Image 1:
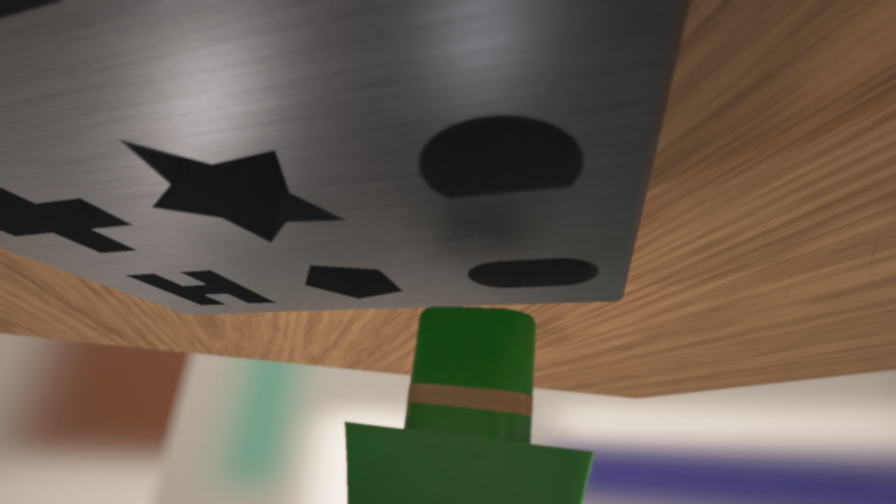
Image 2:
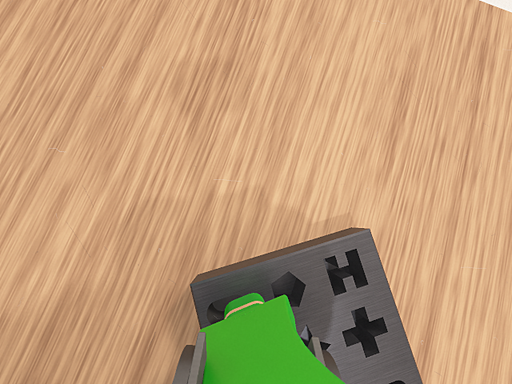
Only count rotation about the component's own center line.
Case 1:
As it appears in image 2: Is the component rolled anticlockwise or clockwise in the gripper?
Anticlockwise
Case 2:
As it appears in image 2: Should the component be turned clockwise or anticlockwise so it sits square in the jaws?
Clockwise
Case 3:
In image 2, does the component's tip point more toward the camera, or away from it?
Away
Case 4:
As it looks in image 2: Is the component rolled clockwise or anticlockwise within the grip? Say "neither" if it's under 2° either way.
Anticlockwise
